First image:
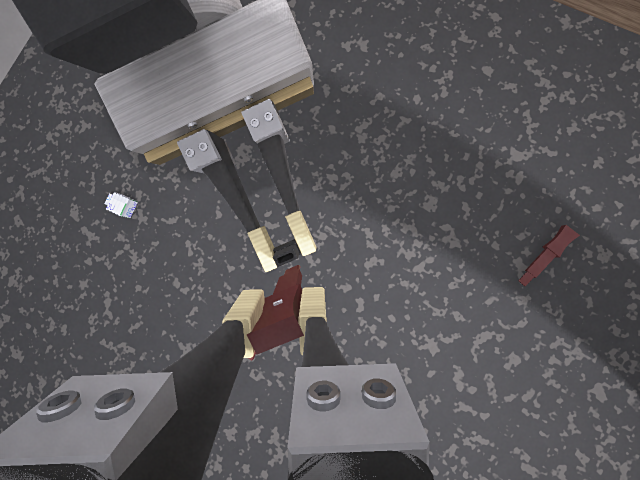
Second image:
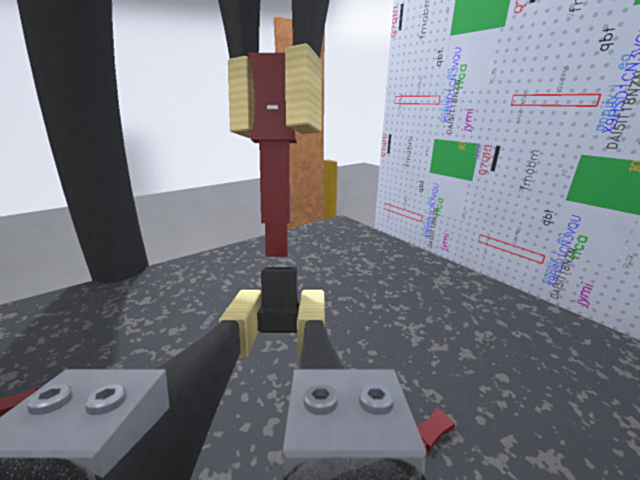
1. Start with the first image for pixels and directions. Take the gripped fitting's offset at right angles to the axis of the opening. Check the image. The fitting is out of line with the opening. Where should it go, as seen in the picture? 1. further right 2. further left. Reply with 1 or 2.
2
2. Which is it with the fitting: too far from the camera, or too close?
Too far from the camera, 3.6 mm.
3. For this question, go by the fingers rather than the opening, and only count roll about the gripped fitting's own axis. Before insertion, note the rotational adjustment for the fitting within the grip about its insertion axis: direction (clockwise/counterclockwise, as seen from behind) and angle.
Clockwise, 21°
